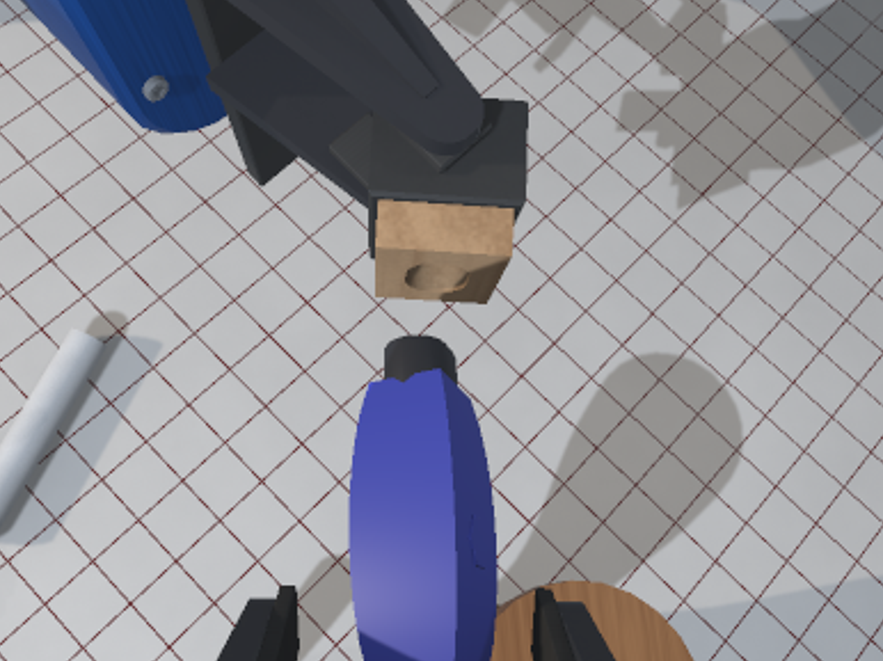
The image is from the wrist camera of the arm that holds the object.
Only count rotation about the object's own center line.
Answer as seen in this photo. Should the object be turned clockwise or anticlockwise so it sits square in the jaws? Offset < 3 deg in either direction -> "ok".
Clockwise
